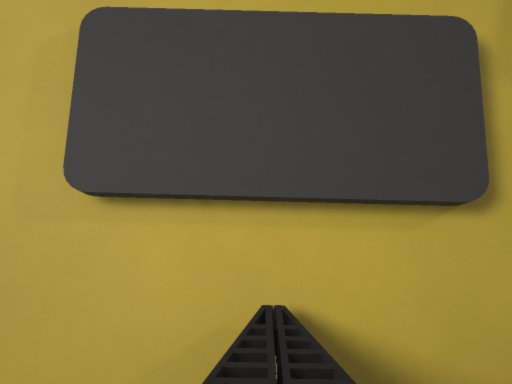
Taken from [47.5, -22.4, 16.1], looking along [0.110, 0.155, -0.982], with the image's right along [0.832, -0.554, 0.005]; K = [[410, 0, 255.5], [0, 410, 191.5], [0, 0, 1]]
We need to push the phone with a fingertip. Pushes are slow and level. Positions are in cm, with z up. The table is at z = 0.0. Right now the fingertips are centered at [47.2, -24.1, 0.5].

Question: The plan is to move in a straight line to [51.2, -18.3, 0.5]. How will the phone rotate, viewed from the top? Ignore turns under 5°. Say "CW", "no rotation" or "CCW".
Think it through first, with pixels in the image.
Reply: The push goes from [272, 317] to [274, 132].
In the image, it goes mostly up.
The center of mass is at [276, 104].
The push's line passes through the center of mass.
Pushing up, through the center of mass, slides it with almost no turn.
Answer: no rotation

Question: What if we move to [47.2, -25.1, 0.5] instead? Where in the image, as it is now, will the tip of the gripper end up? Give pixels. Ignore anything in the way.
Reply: [287, 340]
